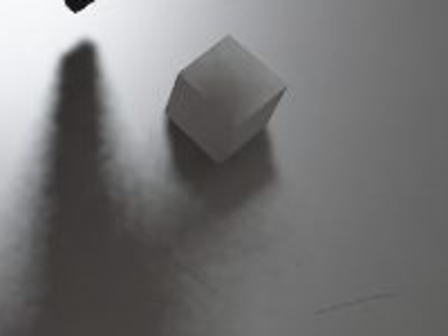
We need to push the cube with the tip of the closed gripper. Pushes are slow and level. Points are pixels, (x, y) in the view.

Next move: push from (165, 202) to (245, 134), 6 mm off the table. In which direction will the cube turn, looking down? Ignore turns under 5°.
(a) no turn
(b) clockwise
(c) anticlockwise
c
